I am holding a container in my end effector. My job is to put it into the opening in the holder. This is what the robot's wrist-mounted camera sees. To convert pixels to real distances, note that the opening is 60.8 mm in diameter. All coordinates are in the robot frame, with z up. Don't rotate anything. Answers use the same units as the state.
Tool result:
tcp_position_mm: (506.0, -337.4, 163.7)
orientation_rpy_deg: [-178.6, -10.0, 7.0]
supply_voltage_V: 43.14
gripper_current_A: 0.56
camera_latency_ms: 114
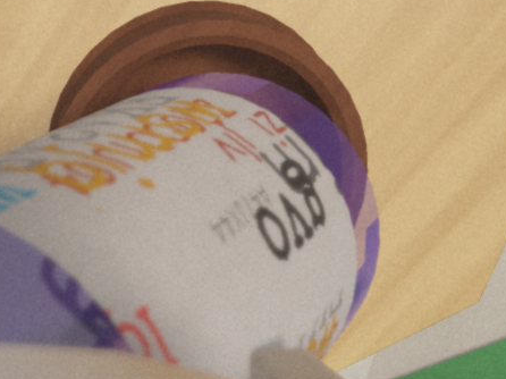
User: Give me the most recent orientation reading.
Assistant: [-178.6, -10.0, 7.0]
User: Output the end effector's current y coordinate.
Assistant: -337.4
